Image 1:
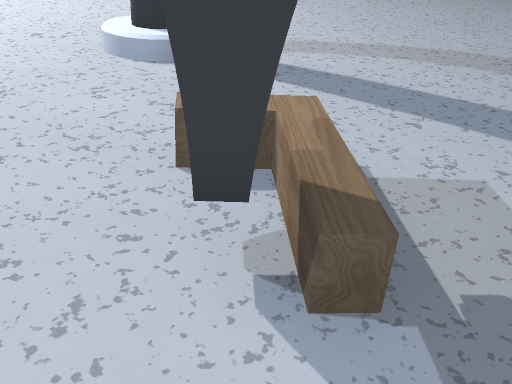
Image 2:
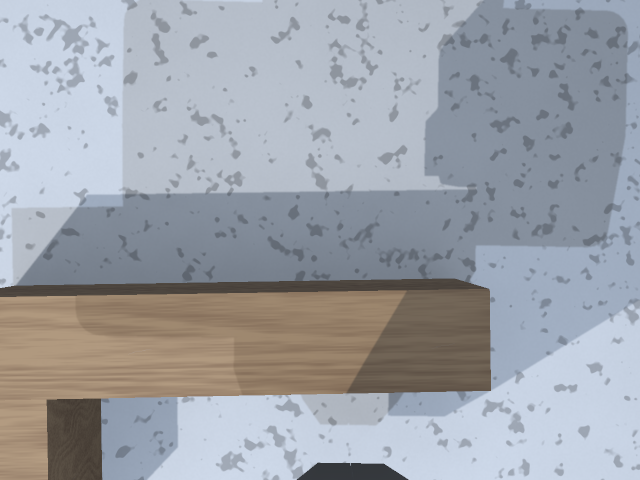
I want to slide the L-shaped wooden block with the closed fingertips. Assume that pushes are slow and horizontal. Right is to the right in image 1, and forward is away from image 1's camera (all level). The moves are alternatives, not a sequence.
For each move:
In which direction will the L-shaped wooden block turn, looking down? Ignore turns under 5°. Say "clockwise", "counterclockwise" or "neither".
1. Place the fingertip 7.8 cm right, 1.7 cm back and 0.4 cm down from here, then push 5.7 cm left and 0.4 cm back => clockwise
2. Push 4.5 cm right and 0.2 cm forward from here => counterclockwise
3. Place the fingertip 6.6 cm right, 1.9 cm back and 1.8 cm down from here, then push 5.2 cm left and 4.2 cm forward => clockwise
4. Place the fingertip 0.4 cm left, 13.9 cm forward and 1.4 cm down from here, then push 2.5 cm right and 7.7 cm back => neither
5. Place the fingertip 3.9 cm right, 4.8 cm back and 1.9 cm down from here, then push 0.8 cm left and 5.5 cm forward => neither
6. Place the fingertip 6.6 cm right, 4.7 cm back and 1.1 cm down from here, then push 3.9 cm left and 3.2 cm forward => clockwise
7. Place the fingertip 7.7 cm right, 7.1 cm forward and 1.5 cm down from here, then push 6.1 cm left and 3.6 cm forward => counterclockwise
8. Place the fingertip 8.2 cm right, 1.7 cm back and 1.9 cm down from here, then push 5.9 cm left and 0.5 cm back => clockwise
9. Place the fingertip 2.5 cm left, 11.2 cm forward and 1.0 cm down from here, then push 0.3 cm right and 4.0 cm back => counterclockwise
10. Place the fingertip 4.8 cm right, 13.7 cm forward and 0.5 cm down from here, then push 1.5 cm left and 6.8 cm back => neither
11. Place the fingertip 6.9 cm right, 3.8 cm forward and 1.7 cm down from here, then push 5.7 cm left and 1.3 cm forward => neither
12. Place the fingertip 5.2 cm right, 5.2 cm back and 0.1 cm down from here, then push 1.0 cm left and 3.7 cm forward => neither
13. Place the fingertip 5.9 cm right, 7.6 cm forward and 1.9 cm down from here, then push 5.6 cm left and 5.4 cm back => neither
